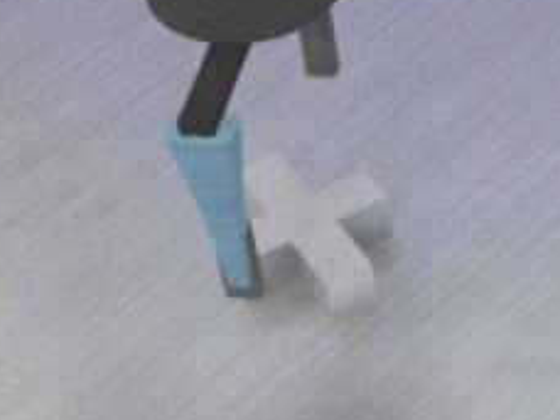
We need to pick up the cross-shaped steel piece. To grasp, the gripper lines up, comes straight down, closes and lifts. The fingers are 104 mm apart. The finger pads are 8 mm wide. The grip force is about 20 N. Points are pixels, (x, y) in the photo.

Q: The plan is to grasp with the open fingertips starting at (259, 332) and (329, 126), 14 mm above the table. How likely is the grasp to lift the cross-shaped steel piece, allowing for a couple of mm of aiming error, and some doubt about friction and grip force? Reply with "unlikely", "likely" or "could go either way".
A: likely
